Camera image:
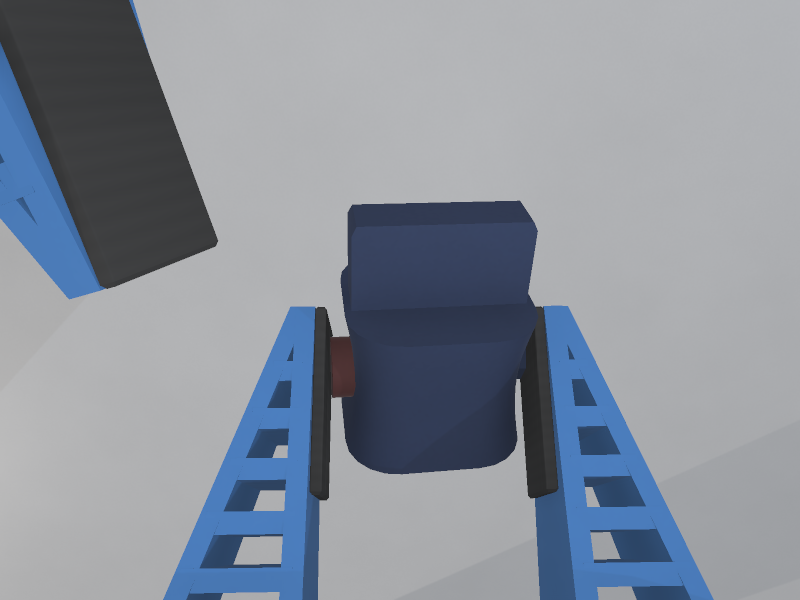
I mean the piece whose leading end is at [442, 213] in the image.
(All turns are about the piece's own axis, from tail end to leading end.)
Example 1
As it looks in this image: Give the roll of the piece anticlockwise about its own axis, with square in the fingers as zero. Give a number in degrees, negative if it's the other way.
7
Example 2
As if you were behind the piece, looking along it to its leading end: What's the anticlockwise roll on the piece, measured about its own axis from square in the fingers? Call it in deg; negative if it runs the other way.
-7
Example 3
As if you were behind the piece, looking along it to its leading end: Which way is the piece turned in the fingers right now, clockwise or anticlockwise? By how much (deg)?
clockwise, 7°
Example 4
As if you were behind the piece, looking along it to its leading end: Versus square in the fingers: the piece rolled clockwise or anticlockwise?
clockwise
